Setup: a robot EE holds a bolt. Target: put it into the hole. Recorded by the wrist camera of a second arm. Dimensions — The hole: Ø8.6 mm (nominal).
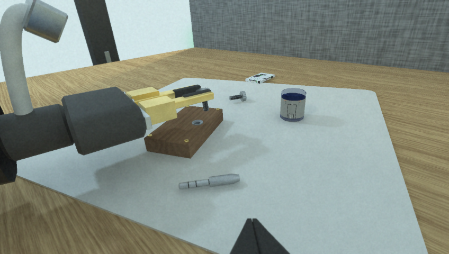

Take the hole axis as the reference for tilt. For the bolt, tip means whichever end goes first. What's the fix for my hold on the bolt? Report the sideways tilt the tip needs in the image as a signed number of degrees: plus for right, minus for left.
-4°
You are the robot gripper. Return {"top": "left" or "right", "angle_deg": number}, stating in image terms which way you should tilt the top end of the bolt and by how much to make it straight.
{"top": "right", "angle_deg": 4}
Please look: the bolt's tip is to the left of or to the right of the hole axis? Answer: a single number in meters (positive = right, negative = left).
0.0140
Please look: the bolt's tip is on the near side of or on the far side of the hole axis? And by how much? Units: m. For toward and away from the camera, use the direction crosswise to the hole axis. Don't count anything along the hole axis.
Unclear from this view: somewhere between 0.0030 m to the far side and 0.0170 m to the far side. A closer look or another angle would help.
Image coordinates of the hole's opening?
(197, 122)
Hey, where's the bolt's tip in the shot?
(206, 110)
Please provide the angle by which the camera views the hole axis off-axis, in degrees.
65
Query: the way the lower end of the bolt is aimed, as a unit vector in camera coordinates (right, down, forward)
[0.13, 0.89, 0.44]
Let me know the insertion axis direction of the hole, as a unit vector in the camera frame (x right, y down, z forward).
[0.05, 0.89, 0.44]
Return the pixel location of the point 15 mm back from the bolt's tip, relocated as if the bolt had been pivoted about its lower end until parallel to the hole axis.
(205, 100)
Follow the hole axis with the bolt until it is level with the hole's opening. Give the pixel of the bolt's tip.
(207, 118)
